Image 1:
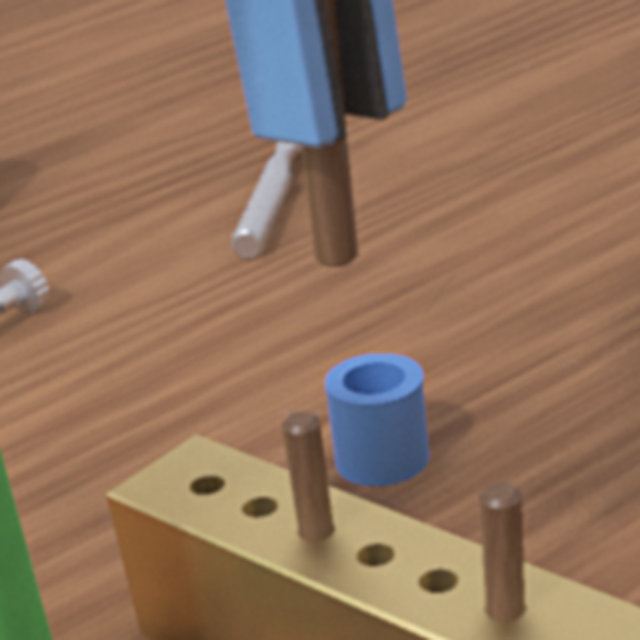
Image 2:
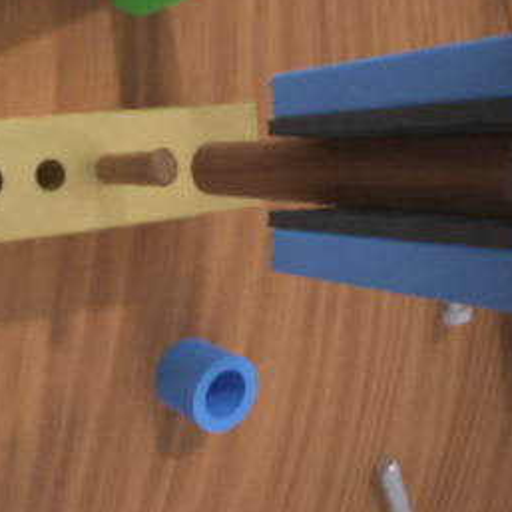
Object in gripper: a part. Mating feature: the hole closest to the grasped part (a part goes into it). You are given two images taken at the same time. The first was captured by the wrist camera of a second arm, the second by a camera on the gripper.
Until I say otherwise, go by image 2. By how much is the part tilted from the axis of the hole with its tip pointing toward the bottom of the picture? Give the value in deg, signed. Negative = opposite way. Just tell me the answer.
-1
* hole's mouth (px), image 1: (375, 555)
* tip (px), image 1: (337, 260)
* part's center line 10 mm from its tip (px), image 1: (328, 180)
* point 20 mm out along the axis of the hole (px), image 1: (362, 434)
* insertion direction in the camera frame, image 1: [0.10, 0.76, 0.64]
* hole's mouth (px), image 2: (50, 175)
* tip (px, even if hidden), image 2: (207, 168)
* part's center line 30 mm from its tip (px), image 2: (451, 174)
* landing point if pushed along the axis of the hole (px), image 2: (50, 170)
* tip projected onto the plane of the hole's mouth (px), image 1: (371, 557)
